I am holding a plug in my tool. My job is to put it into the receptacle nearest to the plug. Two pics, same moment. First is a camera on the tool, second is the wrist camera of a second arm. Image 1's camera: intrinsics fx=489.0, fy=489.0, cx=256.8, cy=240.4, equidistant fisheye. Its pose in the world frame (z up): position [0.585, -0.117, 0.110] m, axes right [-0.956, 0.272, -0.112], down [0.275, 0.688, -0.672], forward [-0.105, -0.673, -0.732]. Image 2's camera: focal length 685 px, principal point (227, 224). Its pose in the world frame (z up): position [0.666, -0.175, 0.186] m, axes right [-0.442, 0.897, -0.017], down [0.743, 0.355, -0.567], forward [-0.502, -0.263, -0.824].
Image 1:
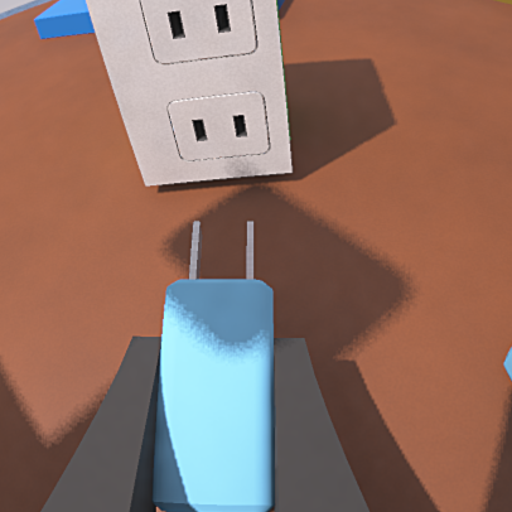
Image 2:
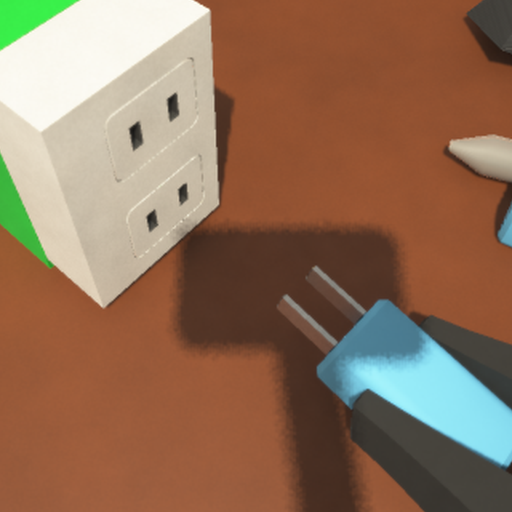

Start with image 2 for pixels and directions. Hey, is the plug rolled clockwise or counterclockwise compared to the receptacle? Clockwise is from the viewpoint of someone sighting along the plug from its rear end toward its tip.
Clockwise
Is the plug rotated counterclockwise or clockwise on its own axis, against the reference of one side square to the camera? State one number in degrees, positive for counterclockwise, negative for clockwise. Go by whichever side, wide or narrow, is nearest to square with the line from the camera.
-31.1
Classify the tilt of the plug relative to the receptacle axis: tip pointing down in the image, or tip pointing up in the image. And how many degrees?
6.0° up
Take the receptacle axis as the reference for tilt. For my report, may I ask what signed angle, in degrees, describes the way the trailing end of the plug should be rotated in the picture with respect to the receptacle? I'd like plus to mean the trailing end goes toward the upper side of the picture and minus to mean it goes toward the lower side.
+6.0°
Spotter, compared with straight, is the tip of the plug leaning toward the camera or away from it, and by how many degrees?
Toward the camera, 9.8°
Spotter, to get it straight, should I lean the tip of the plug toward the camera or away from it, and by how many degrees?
Away from the camera, 9.8°
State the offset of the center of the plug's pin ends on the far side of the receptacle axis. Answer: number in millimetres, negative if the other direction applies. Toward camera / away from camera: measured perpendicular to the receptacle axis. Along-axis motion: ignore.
1
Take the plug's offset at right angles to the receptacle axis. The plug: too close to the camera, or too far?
Too far
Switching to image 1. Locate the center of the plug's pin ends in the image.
(224, 227)
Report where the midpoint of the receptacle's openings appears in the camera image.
(219, 128)
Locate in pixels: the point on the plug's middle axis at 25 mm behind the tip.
(220, 324)
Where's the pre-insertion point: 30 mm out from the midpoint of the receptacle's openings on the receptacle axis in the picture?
(213, 192)
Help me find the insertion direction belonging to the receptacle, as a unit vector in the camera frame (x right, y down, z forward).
[0.00, -0.74, 0.68]
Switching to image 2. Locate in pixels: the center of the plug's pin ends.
(295, 285)
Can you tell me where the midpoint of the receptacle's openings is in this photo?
(168, 207)
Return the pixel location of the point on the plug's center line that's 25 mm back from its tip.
(367, 352)
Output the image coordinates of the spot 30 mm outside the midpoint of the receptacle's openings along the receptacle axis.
(245, 266)
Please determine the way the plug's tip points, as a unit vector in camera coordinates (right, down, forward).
[-0.72, -0.66, 0.23]
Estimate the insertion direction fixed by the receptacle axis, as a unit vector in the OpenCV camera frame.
[-0.74, -0.55, 0.39]
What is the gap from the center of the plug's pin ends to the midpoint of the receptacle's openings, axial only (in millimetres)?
44
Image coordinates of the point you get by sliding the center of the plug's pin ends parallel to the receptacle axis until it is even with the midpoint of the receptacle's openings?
(176, 197)
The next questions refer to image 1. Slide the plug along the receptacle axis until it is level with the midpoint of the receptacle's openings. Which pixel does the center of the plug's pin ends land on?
(231, 124)
